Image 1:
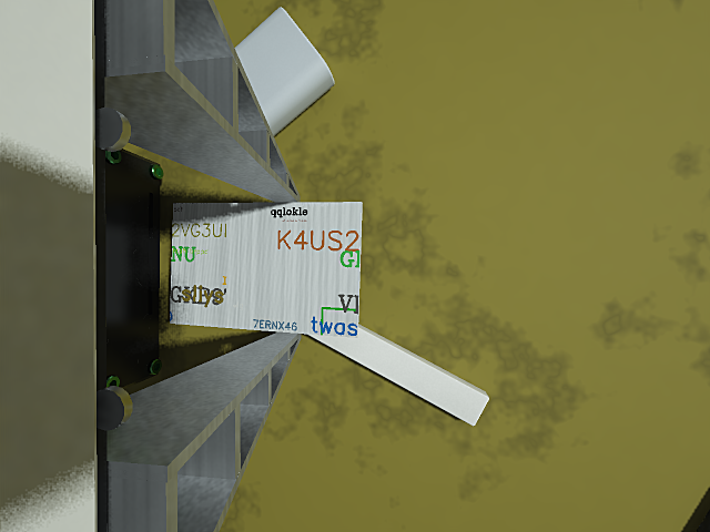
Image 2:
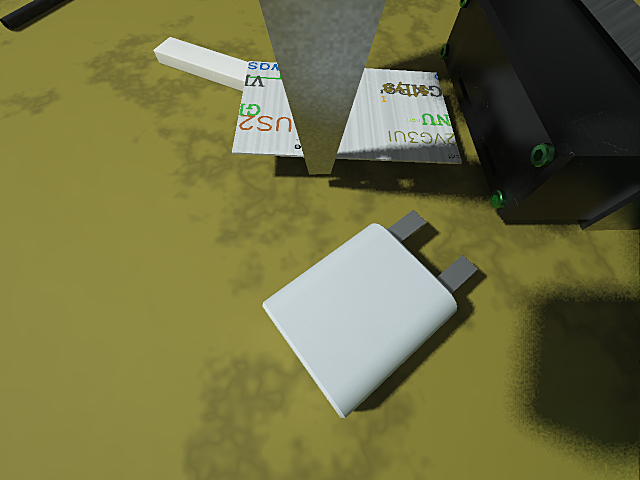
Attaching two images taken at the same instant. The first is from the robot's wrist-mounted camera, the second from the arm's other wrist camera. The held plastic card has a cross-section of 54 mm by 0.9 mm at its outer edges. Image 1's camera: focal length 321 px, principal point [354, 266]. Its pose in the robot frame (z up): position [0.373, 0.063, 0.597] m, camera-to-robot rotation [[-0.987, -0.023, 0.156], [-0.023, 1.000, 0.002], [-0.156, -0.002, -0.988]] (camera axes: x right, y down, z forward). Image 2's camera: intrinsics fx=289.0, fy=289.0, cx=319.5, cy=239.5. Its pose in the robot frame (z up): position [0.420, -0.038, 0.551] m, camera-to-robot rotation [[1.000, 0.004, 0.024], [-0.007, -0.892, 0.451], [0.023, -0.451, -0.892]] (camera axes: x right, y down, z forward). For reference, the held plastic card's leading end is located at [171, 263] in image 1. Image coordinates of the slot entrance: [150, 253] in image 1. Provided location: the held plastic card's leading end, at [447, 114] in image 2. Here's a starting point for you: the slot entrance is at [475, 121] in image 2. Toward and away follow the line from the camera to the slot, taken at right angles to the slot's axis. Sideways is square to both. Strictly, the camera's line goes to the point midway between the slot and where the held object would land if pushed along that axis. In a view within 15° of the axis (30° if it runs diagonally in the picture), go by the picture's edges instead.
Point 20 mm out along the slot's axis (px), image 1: [190, 253]
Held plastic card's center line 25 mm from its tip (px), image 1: [221, 265]
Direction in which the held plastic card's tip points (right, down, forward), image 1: [-0.98, -0.03, 0.19]
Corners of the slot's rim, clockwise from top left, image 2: [460, 76], [497, 172], [493, 176], [458, 81]
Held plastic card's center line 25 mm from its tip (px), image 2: [389, 110]
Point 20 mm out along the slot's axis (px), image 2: [428, 121]
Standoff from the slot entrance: 10.9 mm
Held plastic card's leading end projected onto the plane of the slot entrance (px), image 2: [473, 114]
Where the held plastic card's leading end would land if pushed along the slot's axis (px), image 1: [150, 263]

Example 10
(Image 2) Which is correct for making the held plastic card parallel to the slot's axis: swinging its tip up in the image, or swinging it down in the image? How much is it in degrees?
3° up

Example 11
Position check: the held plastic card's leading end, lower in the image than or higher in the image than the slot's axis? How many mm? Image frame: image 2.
2.9 mm higher

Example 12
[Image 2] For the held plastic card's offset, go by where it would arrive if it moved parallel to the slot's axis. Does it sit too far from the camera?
Yes.

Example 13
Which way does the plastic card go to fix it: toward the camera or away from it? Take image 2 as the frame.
Toward the camera, 3.1 mm.

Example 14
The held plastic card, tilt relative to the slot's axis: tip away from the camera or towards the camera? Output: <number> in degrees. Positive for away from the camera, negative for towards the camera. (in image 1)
2

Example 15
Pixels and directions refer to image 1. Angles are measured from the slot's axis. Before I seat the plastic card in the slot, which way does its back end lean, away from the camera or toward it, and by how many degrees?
Toward the camera, by 2 degrees.
